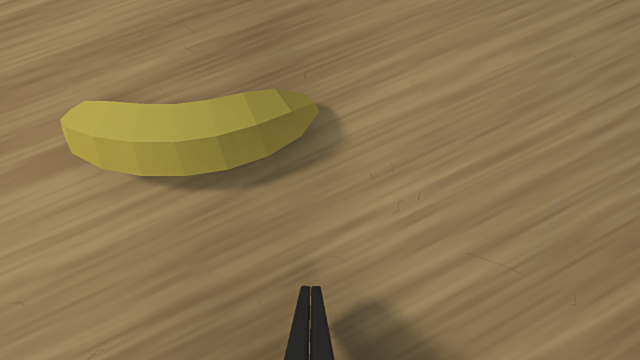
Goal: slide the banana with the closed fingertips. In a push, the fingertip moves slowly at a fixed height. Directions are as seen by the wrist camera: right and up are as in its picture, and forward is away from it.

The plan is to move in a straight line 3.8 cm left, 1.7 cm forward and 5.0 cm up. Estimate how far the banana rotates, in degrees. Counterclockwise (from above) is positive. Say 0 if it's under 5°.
7
